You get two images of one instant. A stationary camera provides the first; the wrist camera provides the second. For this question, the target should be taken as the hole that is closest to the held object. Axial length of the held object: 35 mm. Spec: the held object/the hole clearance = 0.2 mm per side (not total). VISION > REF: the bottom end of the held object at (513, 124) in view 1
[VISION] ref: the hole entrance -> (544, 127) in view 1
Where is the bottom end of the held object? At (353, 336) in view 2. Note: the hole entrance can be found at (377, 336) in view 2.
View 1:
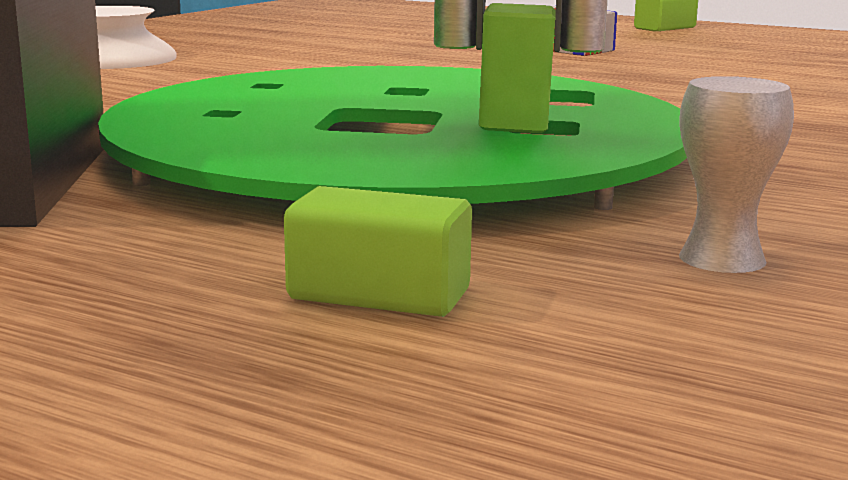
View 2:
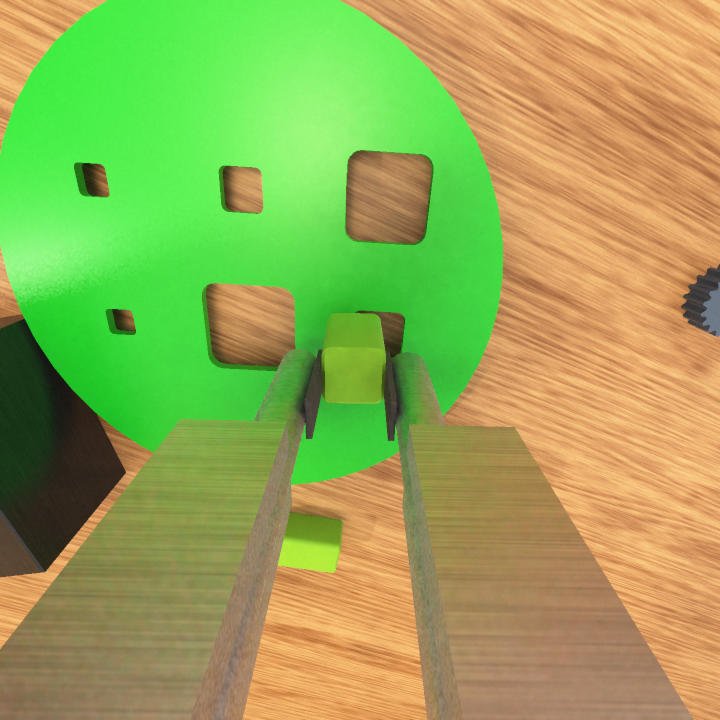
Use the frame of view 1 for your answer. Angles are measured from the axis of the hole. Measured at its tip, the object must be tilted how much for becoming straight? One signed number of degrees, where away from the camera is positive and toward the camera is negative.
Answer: -2.0°
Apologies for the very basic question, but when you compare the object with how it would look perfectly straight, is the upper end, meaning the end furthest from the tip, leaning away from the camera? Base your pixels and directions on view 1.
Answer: No
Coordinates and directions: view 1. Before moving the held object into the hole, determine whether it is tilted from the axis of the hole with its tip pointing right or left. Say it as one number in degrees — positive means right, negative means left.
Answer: -1.2
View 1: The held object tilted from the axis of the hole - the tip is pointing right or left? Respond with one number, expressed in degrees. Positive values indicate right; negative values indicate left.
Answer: -1.2
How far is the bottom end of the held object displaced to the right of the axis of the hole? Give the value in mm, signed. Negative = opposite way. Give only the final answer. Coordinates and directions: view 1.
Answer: -9.5
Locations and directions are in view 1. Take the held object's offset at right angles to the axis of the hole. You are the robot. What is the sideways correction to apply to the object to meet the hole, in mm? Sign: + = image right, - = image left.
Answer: +9.5 mm
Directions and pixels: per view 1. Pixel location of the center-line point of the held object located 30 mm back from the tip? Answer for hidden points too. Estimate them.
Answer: (519, 26)
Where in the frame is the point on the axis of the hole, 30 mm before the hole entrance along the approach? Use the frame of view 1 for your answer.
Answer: (549, 28)
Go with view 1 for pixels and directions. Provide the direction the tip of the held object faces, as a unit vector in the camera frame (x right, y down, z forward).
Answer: [-0.03, 0.94, 0.34]
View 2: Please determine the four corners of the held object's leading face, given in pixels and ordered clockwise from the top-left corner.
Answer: (330, 314), (378, 315), (376, 358), (330, 357)
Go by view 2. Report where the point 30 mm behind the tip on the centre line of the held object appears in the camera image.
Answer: (353, 370)
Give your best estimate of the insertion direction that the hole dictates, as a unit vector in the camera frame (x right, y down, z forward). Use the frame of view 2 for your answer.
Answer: [0.00, -0.43, 0.90]
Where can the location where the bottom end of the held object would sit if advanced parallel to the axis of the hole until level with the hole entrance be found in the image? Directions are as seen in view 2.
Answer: (353, 336)
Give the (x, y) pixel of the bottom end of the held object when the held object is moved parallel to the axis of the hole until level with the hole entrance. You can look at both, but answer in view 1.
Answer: (513, 126)
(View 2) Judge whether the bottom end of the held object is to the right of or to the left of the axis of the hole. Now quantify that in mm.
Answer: Left, 9.5 mm
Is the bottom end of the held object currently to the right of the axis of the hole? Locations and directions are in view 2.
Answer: No
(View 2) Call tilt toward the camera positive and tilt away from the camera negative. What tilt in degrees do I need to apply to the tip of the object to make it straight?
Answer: -2.0°
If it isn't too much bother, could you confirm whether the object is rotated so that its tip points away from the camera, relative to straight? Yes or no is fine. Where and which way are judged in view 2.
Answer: No
